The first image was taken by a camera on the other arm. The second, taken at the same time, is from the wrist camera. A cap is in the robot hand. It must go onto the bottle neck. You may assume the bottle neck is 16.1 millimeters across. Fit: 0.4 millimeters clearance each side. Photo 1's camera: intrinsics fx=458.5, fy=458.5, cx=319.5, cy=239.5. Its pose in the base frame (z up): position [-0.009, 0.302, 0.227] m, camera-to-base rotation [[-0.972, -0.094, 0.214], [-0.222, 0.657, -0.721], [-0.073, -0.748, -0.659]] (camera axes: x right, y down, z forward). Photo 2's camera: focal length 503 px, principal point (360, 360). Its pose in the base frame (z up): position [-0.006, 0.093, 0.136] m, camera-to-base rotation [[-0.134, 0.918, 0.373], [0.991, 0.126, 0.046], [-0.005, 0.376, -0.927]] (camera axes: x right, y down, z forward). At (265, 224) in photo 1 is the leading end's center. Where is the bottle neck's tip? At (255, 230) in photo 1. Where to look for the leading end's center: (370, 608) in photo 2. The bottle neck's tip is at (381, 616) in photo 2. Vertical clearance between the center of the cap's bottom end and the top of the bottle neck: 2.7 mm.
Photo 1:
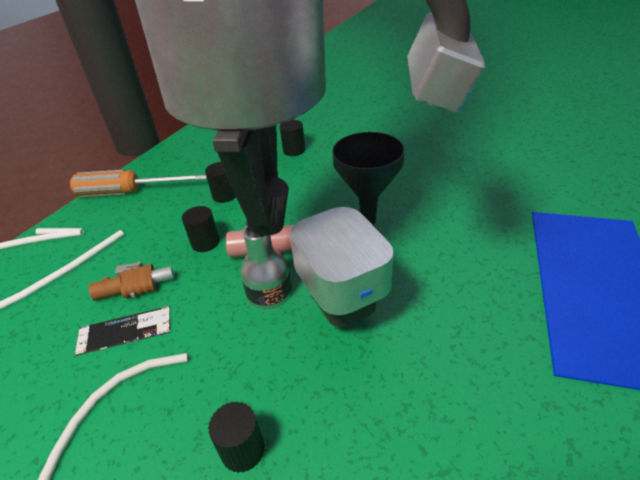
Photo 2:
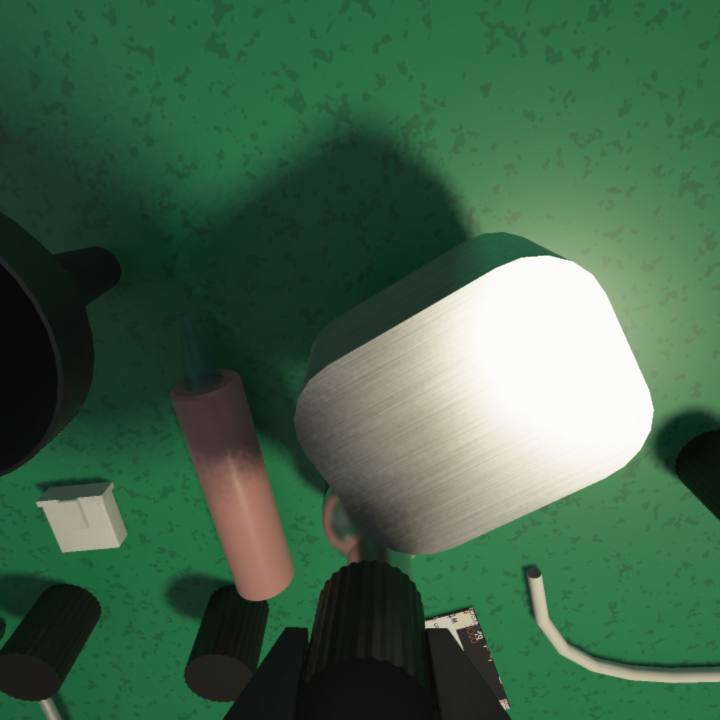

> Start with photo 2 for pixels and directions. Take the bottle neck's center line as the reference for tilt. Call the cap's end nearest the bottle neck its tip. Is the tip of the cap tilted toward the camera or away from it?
away
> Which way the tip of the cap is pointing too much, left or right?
It points too much to the right.
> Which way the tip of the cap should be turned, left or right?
It should be turned to the left.
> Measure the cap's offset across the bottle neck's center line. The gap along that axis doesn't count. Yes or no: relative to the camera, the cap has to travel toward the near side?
No
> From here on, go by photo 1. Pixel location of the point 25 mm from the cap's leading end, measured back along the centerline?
(268, 189)
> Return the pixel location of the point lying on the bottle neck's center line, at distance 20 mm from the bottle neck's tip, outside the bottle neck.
(250, 203)
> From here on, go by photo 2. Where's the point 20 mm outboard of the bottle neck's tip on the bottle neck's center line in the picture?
(384, 709)
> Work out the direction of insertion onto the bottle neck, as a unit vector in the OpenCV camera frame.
[0.01, -0.38, 0.93]
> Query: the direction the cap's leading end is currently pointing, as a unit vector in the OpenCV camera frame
[0.05, -0.16, 0.99]
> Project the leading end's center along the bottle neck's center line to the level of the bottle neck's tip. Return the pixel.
(370, 598)
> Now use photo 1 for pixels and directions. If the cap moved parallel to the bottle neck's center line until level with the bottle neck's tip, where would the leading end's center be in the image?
(265, 227)
